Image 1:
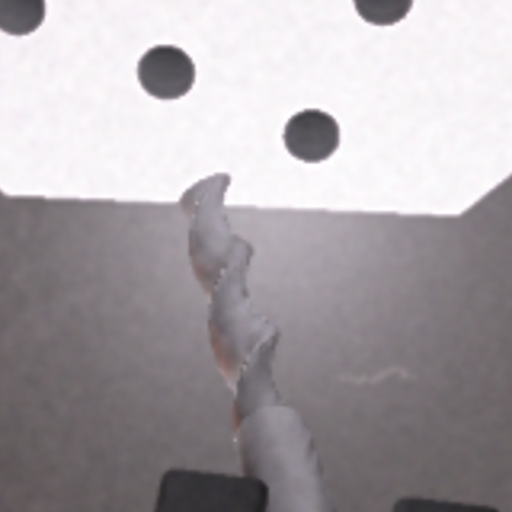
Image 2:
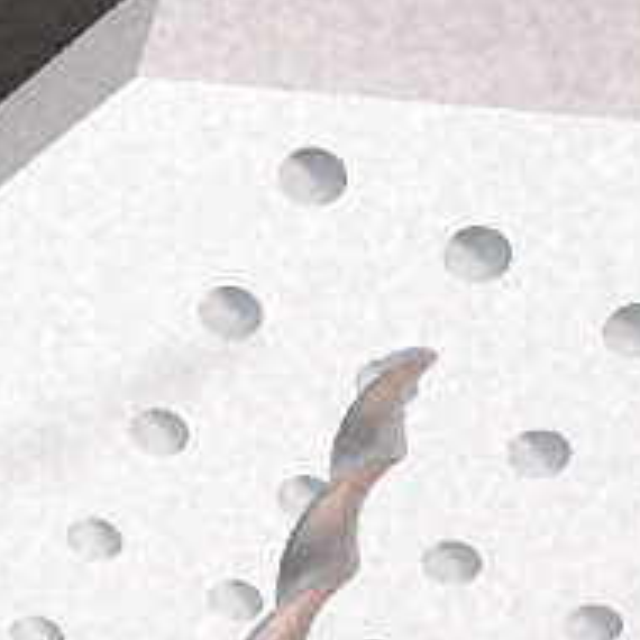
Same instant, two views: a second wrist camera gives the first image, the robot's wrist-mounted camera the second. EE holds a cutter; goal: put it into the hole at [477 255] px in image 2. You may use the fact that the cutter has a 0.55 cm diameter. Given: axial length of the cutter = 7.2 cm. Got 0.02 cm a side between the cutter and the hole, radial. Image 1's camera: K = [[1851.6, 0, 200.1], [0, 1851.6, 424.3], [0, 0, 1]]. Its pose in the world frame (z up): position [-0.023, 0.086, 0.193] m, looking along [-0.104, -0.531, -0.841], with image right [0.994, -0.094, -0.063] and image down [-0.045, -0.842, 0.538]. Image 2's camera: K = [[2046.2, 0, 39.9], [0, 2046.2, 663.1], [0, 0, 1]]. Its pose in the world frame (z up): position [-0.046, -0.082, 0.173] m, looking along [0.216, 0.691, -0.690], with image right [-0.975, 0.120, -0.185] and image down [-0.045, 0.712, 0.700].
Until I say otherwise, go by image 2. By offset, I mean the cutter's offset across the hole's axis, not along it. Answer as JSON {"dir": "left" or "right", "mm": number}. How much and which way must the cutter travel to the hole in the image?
{"dir": "right", "mm": 4.9}

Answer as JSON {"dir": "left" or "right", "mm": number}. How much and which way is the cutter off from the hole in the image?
{"dir": "left", "mm": 4.9}

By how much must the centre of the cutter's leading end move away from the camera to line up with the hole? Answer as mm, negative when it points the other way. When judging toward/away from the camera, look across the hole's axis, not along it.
3.3

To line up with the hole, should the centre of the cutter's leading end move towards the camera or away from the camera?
Away

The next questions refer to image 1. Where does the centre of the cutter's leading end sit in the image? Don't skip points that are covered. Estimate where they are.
(204,191)

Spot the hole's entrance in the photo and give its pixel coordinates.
(166,72)

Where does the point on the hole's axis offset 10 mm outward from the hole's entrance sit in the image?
(157,112)

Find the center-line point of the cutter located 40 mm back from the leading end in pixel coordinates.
(272,437)

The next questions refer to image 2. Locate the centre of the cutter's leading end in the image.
(407,362)

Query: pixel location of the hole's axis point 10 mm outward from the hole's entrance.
(472,323)

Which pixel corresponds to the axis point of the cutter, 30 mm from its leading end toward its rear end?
(300,607)

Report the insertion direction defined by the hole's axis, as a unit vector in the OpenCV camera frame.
[0.19, -0.70, 0.69]

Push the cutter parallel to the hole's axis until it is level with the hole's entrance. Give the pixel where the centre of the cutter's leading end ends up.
(421,219)

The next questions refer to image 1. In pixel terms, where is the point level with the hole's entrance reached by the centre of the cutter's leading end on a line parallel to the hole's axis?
(217,103)
